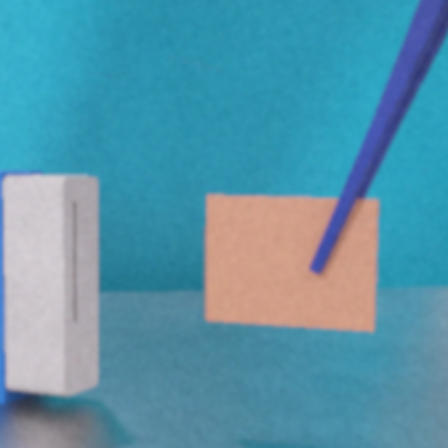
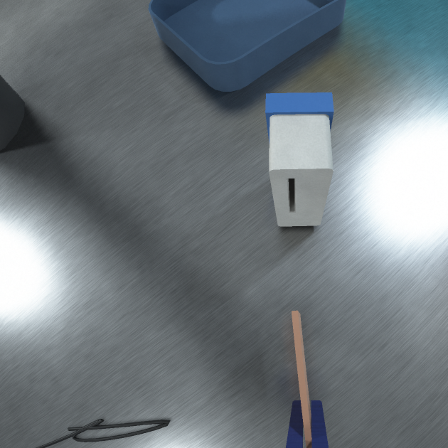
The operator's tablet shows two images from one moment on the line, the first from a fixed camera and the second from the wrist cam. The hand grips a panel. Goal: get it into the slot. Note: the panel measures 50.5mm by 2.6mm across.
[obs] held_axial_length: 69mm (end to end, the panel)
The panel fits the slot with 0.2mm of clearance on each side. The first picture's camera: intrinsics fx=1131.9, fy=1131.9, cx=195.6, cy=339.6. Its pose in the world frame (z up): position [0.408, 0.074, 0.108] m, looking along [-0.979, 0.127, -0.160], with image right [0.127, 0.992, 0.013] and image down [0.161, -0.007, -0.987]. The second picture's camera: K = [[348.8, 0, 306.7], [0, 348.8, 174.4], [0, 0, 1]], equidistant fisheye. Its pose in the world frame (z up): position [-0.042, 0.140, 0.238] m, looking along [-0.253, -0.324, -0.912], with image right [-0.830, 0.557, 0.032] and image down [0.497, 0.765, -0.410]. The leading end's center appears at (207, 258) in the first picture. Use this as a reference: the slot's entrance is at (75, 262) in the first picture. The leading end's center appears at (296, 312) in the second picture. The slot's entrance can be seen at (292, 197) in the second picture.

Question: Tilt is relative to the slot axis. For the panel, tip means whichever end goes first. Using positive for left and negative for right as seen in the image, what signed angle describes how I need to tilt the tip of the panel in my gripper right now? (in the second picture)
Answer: -4°
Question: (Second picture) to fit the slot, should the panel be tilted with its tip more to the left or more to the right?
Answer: right
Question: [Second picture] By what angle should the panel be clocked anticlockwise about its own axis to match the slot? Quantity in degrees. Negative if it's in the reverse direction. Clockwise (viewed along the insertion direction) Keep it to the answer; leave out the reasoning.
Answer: -2
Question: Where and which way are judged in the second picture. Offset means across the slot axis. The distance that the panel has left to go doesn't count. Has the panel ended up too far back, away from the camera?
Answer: No
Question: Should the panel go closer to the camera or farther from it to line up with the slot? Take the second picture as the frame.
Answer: Farther
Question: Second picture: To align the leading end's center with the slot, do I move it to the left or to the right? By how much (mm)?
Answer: 1 mm left
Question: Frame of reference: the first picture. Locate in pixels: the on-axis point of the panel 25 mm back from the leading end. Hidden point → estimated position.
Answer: (266, 261)
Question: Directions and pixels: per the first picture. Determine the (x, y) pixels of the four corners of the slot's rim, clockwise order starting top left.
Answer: (73, 202), (77, 202), (77, 321), (74, 322)
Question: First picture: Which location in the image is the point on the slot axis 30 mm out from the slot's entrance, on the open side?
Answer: (138, 266)
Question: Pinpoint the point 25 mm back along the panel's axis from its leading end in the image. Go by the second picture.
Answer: (301, 362)
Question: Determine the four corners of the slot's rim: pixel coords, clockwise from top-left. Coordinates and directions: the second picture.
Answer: (288, 178), (294, 178), (294, 212), (289, 212)
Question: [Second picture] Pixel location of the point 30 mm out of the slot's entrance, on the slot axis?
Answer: (293, 252)
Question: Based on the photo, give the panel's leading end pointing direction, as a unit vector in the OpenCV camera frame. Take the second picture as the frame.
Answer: [-0.10, -0.91, 0.41]
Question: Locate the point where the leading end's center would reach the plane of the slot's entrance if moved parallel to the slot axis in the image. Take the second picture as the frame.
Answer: (293, 194)
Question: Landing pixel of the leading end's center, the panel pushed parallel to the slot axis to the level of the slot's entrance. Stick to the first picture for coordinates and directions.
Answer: (76, 251)
